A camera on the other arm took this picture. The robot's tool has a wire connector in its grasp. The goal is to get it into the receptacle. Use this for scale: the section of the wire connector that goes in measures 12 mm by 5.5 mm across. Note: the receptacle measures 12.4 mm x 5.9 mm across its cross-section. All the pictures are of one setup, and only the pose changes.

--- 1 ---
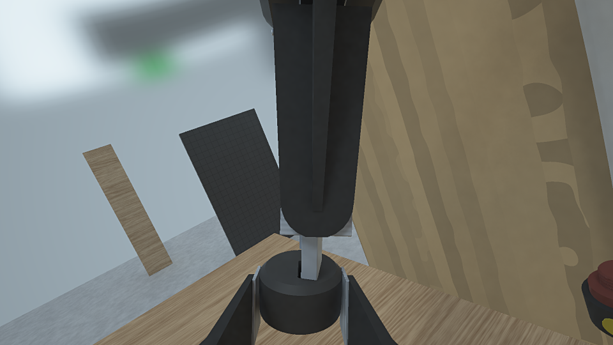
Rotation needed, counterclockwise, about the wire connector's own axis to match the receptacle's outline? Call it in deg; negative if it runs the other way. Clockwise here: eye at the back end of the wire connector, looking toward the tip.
11

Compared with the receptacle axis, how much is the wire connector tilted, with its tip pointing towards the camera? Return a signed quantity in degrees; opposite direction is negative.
-7

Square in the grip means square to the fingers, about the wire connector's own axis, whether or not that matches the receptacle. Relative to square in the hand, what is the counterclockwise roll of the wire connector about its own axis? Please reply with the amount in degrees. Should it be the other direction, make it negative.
-11

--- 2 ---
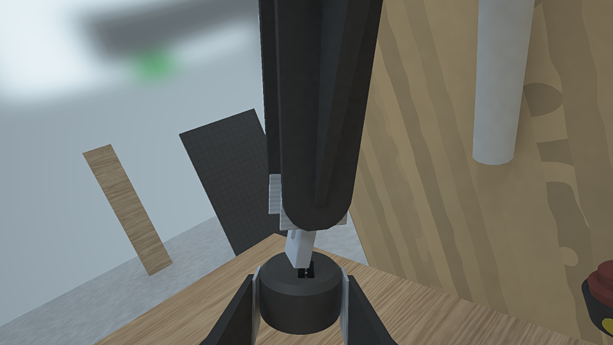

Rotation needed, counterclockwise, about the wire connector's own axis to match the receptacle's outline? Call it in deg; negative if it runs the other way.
-20

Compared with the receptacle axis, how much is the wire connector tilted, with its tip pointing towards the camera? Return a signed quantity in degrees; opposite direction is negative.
-1

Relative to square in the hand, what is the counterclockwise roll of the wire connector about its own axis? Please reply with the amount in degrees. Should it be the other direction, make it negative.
0

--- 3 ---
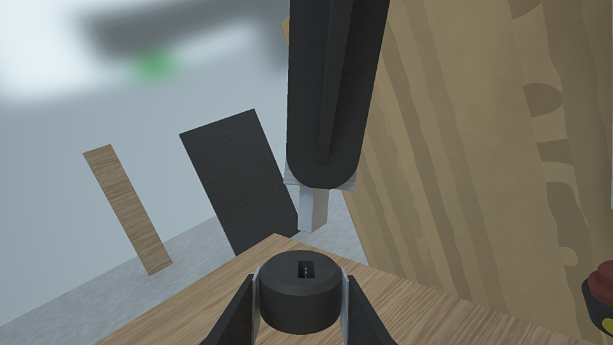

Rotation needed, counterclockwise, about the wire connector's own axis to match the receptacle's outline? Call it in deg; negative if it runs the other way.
31

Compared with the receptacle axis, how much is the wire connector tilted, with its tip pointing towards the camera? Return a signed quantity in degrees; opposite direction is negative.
-1

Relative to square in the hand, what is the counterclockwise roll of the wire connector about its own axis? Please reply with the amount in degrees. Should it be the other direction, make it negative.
-31

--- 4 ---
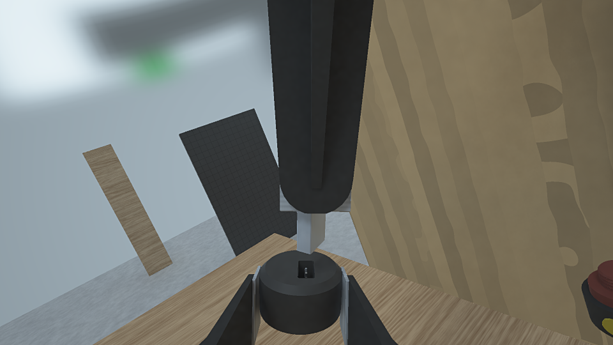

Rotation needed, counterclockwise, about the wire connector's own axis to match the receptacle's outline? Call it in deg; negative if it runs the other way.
28

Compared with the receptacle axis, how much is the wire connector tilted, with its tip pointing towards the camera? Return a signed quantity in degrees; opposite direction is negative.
-5

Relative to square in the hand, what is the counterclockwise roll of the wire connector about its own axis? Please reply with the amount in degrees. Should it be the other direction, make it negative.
-28

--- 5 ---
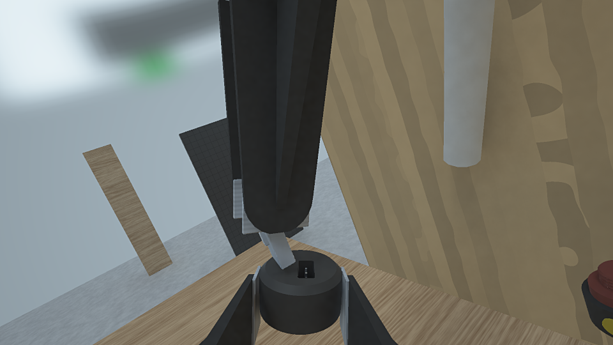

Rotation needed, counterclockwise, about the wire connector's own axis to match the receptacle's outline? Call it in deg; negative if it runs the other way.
-24

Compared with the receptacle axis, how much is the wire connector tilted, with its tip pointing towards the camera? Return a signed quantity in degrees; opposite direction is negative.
-6

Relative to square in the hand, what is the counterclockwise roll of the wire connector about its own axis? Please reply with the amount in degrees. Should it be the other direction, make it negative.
1

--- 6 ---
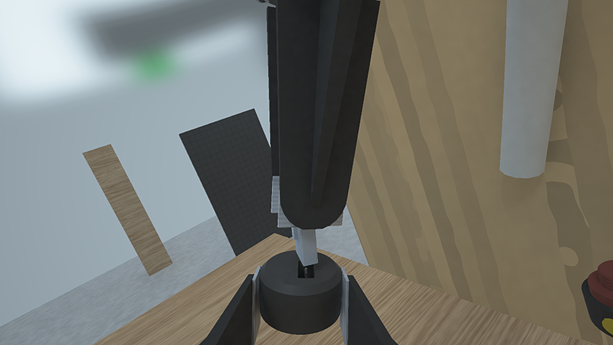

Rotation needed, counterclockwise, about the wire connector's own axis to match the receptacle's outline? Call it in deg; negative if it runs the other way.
-15

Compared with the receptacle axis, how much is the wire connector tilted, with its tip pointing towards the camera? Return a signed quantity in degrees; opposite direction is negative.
-3

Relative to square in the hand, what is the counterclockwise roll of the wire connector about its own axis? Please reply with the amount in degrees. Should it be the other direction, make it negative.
0

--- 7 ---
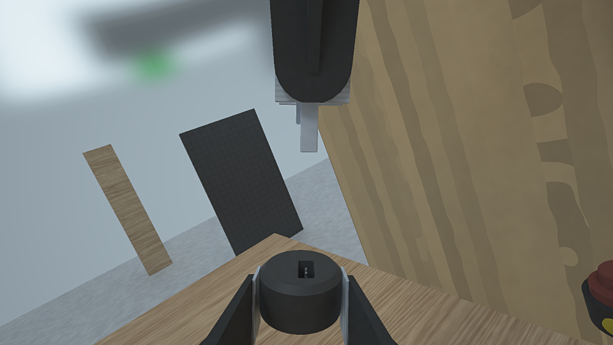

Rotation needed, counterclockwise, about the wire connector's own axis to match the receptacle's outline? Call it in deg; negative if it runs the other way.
0

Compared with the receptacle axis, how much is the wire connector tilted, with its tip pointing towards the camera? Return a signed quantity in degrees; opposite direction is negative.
0

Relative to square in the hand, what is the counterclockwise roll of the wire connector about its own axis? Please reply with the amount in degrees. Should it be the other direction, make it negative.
0

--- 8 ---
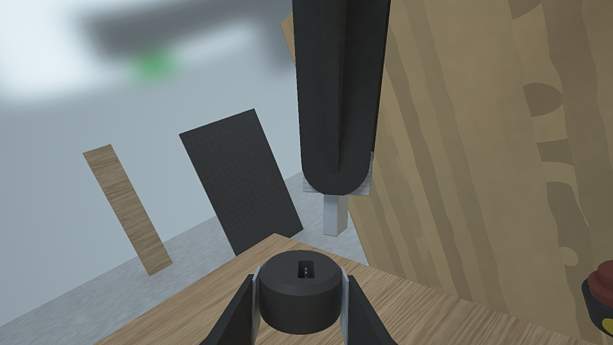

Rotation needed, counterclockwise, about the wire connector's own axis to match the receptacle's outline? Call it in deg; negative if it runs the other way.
27

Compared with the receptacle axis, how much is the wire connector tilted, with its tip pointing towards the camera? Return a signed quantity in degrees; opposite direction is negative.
5

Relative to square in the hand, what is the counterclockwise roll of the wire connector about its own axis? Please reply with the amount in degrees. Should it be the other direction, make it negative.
-10
